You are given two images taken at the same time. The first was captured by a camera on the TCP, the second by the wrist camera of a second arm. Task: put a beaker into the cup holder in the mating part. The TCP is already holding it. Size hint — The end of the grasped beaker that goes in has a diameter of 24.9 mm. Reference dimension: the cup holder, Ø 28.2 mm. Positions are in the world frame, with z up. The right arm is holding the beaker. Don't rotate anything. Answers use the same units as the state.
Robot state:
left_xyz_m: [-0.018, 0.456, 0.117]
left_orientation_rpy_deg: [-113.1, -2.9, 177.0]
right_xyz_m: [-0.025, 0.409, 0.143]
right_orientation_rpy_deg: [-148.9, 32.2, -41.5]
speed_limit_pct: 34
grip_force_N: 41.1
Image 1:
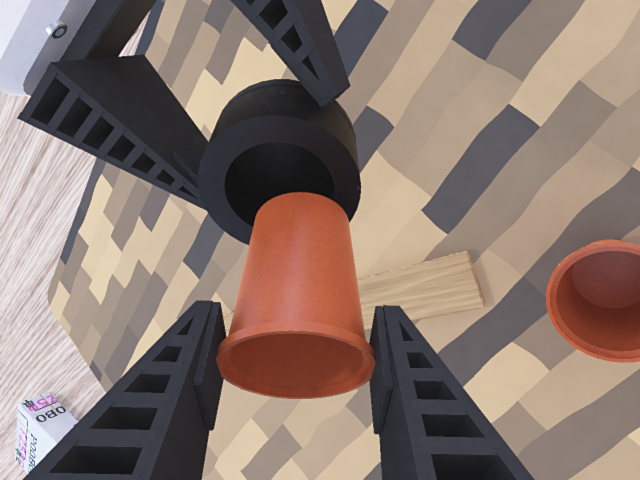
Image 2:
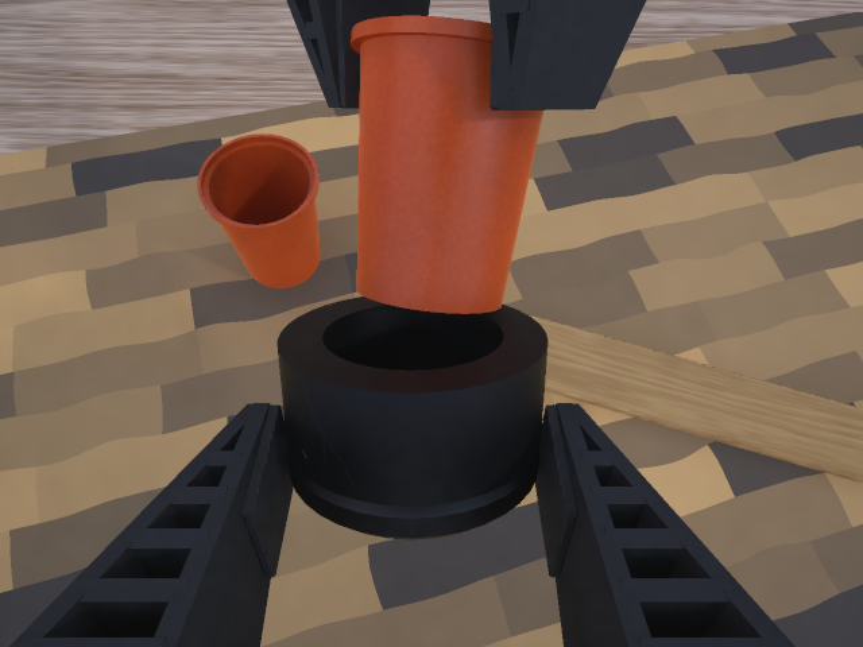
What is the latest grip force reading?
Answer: 41.1 N

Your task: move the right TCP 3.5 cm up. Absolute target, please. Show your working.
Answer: Now at [-0.025, 0.409, 0.143]
Move by [0.000, 0.000, 0.035]
x: -0.025 + 0.000 = -0.025
y: 0.409 + 0.000 = 0.409
z: 0.143 + 0.035 = 0.178
So: [-0.025, 0.409, 0.178]
